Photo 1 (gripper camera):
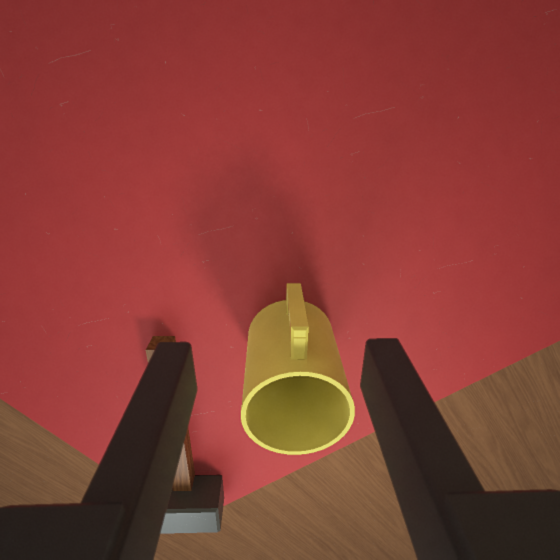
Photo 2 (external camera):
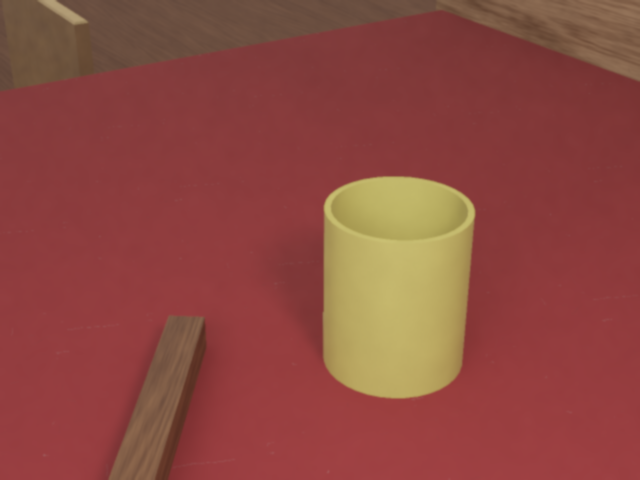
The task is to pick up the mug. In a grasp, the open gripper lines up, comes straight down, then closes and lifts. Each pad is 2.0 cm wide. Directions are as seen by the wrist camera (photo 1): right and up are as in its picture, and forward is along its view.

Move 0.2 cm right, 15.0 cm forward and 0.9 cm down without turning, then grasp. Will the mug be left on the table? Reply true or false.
false
